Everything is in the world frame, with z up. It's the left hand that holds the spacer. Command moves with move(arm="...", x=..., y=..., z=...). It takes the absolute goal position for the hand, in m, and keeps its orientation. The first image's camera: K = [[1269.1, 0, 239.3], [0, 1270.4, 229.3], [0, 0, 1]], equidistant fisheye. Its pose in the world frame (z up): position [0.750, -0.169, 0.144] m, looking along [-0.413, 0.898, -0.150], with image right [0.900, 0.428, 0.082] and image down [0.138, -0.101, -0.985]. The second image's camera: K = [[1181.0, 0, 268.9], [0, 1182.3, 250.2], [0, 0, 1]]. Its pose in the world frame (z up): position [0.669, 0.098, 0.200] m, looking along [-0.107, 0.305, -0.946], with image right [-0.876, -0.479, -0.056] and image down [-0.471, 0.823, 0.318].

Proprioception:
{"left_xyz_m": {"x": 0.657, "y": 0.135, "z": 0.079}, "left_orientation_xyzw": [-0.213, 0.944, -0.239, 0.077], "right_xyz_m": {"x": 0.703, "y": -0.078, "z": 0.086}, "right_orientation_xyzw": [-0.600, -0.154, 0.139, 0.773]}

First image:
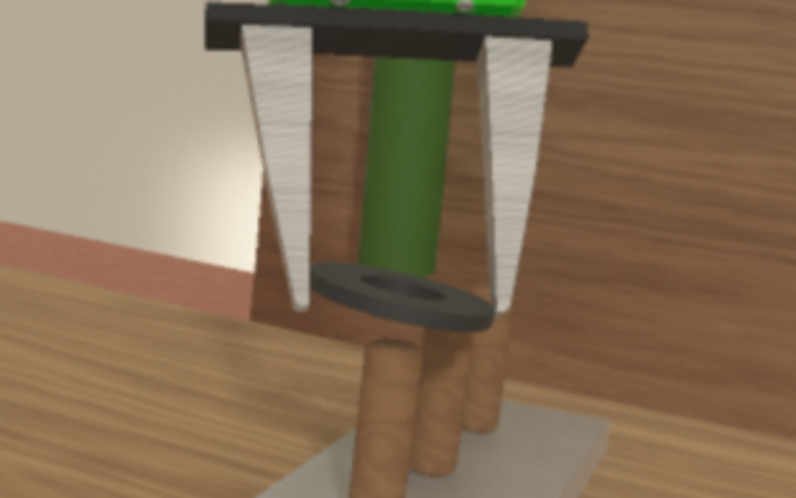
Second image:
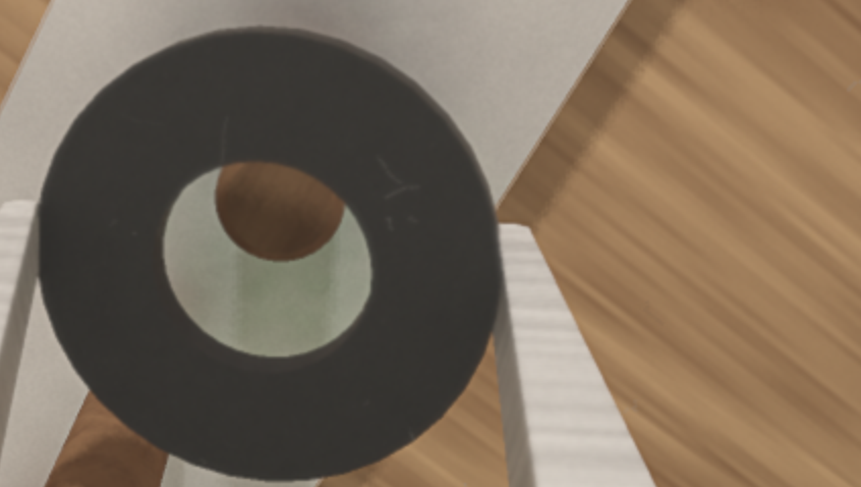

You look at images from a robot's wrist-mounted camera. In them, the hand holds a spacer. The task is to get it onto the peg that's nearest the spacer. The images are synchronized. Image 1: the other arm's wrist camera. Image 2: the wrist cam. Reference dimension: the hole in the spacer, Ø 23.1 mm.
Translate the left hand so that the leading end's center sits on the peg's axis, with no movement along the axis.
move(arm="left", x=0.658, y=0.132, z=0.079)
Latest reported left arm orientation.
[-0.213, 0.944, -0.239, 0.077]
